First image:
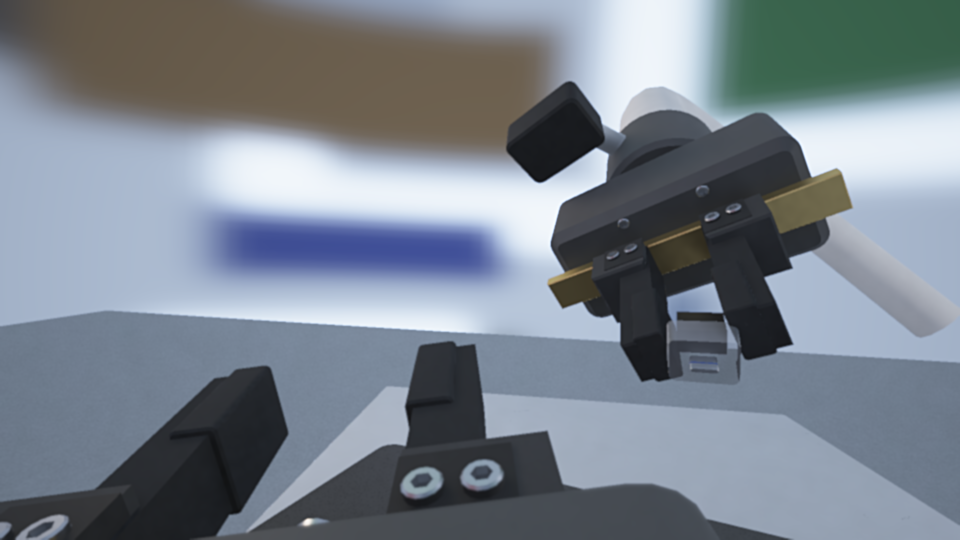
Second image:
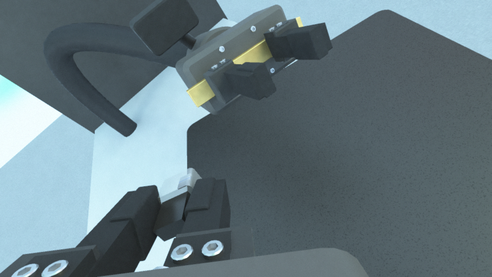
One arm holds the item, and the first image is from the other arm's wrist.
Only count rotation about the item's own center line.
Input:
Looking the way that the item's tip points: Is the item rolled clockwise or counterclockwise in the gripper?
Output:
counterclockwise
